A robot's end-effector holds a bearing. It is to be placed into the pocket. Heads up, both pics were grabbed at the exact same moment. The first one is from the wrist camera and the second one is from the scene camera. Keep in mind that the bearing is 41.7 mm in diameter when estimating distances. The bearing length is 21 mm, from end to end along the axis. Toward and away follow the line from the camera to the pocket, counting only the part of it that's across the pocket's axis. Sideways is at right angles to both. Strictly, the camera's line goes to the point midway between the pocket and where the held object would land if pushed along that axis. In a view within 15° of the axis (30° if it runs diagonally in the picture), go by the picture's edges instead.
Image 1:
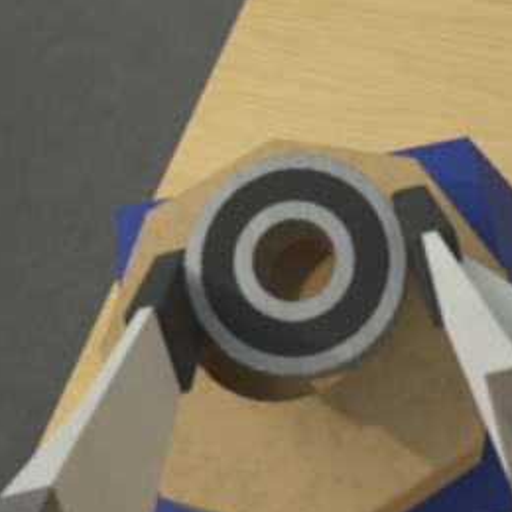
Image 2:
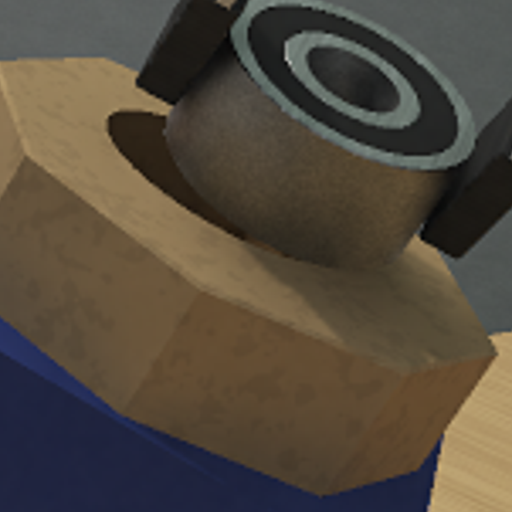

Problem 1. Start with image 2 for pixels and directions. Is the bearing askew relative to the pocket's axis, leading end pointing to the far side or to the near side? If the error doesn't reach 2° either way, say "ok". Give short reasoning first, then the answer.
If it were straight, the bearing would be seen about 74° from end-on
It's seen about 61° from end-on
Its back end leans 74 - 61 = 13° to the near side, so its leading end points to the far side
So: Far side

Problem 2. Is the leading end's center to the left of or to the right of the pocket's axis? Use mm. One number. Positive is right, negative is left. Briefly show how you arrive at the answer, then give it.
Leading end at (286, 179), pocket at (226, 185)
Gap along the axis ≈ 5.0 mm
Pushed straight in, it lands at (269, 205)
Its miss has a component of 47.1 px right
Scale that way ≈ 6.51 px/mm
Offset = 47.1 / 6.51 = 7.2 mm
So: 7.2
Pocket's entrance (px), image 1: (279, 302)
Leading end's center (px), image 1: (307, 277)
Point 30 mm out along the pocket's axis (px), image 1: (247, 246)
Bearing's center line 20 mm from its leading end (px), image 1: (294, 260)
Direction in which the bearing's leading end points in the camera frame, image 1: [0.13, 0.27, 0.95]
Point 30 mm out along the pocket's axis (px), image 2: (328, 24)
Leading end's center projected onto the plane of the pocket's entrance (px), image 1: (311, 285)

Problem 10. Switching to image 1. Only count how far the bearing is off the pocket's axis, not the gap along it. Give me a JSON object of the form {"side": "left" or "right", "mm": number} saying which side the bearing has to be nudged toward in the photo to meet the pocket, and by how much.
{"side": "left", "mm": 7.7}

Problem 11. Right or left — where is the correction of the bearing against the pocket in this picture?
Left
